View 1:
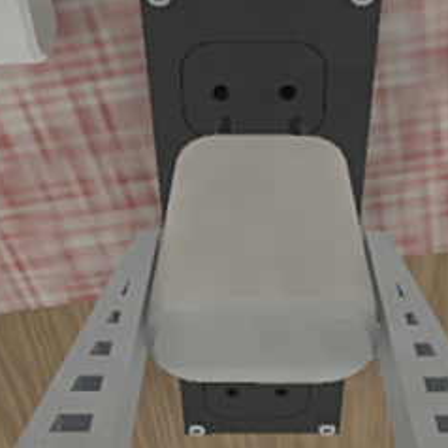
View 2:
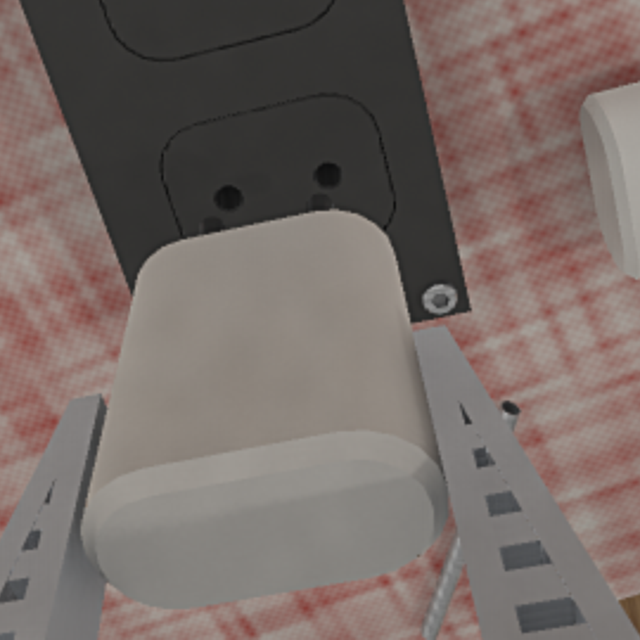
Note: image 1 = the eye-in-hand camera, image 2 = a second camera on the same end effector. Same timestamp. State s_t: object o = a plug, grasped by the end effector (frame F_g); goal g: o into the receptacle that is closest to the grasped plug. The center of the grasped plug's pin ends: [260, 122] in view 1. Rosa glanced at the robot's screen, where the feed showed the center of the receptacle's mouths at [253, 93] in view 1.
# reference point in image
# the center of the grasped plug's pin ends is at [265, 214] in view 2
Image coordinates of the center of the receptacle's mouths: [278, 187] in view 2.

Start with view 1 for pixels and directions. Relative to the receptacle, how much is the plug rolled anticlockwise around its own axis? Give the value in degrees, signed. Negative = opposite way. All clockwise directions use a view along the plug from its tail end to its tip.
-1
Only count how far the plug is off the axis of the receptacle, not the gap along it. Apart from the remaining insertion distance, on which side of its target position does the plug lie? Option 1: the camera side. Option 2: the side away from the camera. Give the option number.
2
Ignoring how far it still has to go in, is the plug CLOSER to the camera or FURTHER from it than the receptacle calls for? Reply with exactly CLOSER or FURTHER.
FURTHER
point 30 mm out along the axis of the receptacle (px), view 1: [253, 160]
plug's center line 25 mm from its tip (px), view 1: [261, 185]
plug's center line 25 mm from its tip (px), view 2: [265, 302]
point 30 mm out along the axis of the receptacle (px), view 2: [280, 282]
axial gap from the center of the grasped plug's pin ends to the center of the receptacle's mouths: 11.8 mm
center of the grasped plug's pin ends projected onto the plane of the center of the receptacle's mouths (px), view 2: [265, 181]
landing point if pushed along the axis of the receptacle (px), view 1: [260, 98]
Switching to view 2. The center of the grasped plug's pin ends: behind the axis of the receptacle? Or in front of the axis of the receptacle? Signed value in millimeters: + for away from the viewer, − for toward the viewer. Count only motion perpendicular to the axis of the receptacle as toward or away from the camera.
-1.3
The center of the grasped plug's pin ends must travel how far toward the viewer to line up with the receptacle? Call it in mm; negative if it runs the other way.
-1.3
